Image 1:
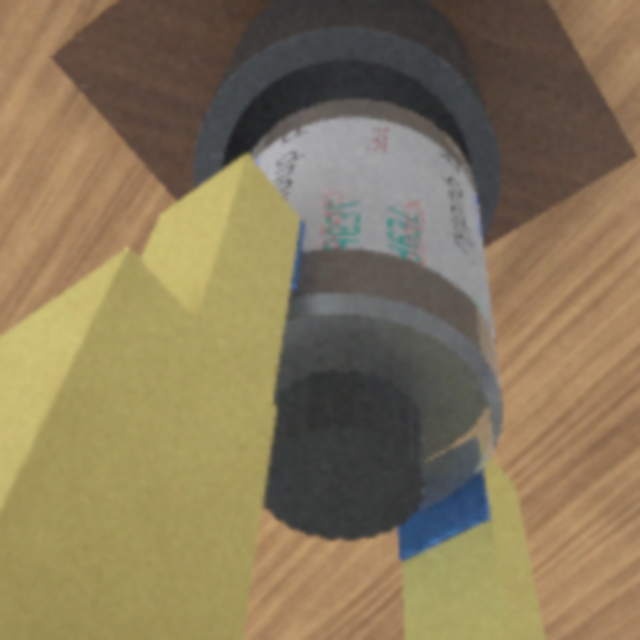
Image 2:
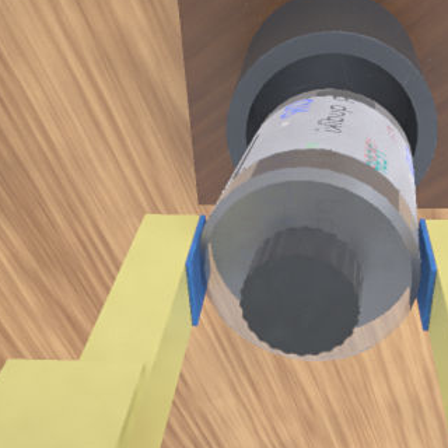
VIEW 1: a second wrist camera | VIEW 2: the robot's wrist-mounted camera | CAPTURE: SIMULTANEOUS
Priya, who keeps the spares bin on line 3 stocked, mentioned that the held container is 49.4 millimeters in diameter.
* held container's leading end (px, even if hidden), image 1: [357, 205]
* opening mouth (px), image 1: [346, 185]
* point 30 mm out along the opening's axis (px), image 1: [343, 246]
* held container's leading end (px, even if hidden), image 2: [331, 167]
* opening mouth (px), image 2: [331, 138]
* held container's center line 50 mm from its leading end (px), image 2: [313, 243]
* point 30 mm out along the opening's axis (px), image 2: [332, 182]
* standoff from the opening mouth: 14.4 mm
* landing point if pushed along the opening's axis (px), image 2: [330, 146]
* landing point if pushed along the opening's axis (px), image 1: [358, 179]
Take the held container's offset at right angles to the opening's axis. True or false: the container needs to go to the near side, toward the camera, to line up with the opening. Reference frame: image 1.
False
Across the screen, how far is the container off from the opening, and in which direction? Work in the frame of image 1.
2.5 mm to the right
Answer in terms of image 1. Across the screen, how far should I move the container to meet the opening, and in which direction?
2.5 mm to the left
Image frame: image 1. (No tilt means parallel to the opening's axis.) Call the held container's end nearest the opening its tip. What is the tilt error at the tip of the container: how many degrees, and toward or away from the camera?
7.5° toward the camera
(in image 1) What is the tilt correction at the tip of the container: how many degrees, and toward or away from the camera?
7.5° away from the camera
